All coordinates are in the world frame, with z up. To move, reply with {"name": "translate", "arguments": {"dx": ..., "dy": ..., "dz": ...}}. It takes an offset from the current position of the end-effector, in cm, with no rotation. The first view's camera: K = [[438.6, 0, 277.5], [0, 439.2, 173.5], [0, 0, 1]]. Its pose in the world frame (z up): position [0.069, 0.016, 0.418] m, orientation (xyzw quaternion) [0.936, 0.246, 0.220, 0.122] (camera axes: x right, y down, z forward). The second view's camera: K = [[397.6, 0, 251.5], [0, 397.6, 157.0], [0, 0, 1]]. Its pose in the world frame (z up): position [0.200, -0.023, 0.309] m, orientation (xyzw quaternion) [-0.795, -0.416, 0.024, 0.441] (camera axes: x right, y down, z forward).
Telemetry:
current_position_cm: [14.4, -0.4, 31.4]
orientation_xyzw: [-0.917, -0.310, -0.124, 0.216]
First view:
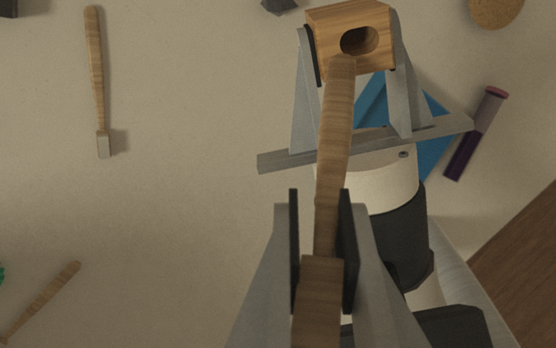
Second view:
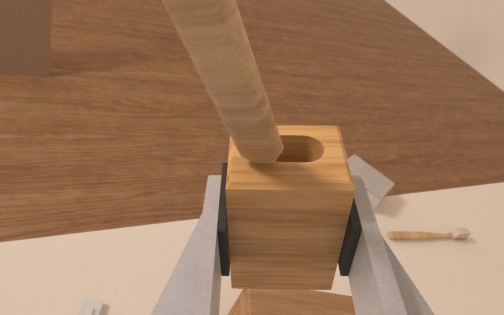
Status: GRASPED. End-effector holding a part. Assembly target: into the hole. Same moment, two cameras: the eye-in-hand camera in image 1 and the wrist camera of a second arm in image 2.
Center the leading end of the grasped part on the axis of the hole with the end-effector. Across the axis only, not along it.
{"name": "translate", "arguments": {"dx": 0.2, "dy": 0.9, "dz": 0.3}}
